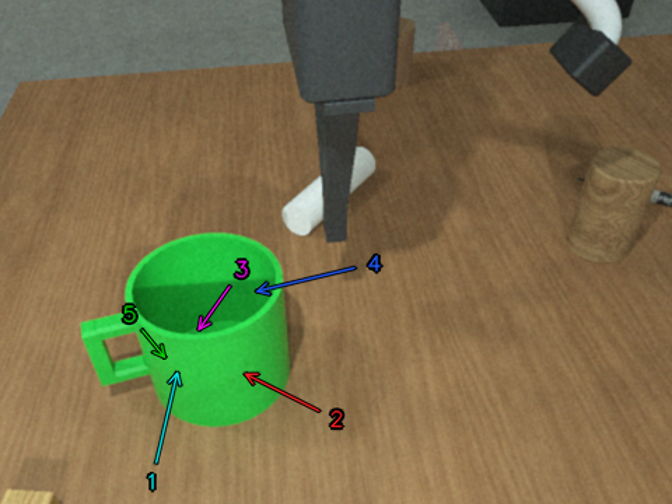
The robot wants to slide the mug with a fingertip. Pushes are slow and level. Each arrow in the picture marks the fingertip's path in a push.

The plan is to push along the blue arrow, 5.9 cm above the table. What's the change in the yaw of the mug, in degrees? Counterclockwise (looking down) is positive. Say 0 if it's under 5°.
0
